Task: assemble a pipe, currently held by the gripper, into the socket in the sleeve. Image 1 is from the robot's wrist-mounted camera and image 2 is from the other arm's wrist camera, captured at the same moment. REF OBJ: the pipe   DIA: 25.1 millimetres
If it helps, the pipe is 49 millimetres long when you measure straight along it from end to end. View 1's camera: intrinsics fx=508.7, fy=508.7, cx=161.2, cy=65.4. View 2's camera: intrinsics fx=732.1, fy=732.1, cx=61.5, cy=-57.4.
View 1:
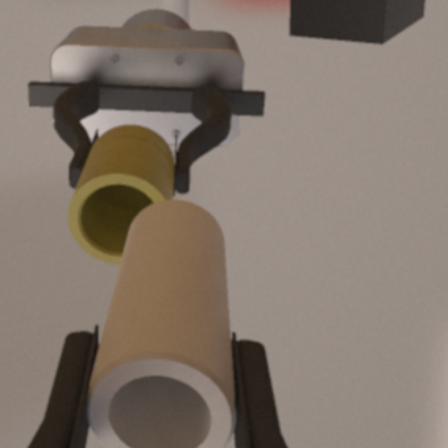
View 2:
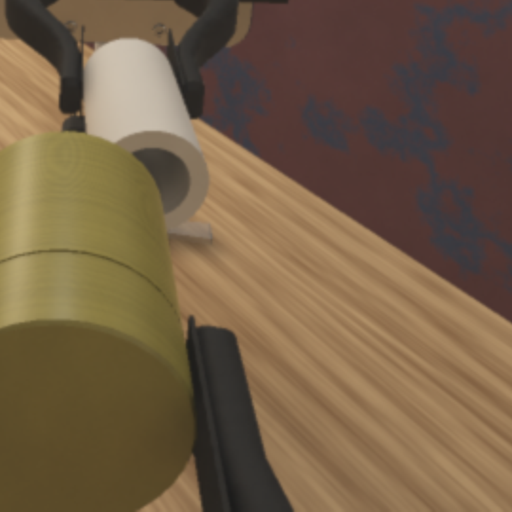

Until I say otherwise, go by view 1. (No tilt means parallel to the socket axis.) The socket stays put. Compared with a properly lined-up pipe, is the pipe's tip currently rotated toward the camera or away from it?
The tip is rotated 2° away from the camera.
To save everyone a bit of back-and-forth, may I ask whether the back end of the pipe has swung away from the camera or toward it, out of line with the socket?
Toward
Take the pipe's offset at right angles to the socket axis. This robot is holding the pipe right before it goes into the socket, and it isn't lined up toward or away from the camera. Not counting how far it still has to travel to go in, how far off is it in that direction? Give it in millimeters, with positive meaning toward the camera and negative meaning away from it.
+14.9 mm
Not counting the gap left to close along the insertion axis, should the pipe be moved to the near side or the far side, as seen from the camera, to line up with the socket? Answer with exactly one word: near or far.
far
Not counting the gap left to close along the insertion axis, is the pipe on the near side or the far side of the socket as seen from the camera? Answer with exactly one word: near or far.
near
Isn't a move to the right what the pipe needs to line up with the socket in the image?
No
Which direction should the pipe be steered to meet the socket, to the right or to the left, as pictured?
It should be steered to the left.
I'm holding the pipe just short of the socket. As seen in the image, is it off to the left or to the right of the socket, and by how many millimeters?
To the right, 16.8 mm
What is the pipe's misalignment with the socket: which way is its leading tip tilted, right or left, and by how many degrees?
Right, 2 degrees
